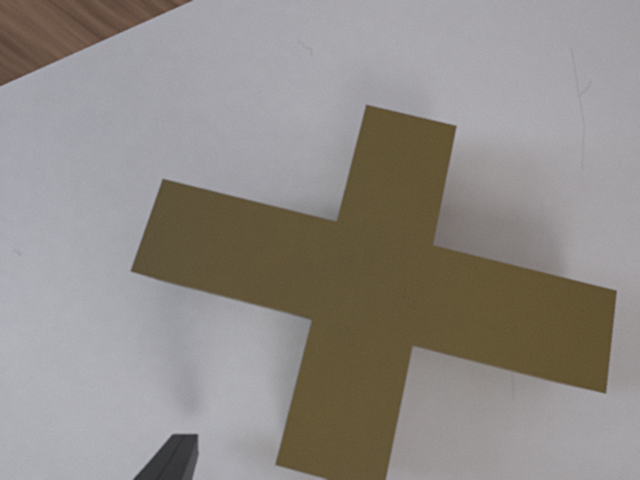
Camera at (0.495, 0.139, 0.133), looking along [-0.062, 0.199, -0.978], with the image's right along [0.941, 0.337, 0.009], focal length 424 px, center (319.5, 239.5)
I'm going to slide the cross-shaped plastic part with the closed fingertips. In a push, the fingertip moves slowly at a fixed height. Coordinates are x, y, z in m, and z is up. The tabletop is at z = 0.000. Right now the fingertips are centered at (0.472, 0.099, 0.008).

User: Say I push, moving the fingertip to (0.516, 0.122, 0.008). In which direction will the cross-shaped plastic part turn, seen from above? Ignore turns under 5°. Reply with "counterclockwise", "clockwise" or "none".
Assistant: counterclockwise

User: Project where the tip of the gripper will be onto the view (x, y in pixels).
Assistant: (363, 415)

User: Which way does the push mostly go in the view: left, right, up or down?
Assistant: right

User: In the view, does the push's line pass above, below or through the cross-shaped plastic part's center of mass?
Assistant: Below it
